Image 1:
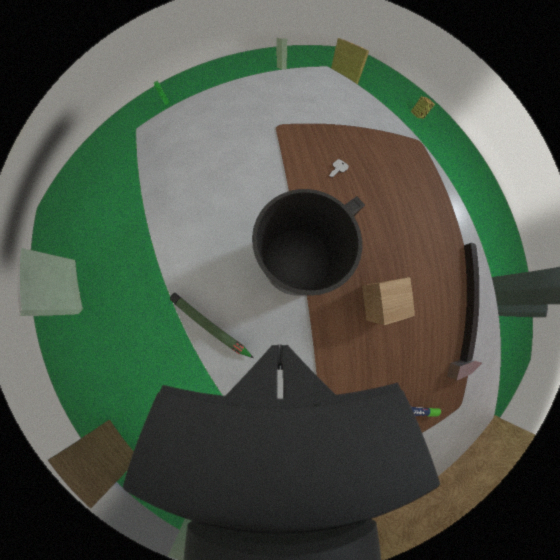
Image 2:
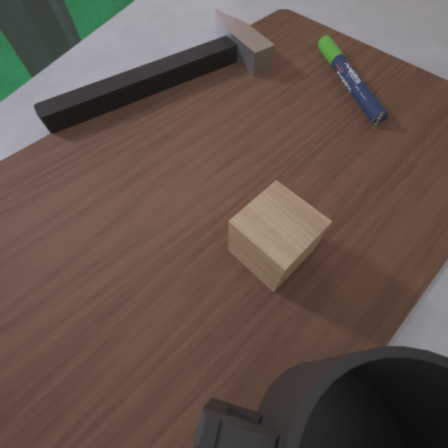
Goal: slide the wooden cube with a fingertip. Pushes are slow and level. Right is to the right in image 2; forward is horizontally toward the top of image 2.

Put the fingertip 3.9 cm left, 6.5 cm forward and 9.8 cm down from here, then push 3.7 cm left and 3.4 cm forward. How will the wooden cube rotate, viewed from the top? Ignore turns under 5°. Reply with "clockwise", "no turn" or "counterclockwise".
counterclockwise
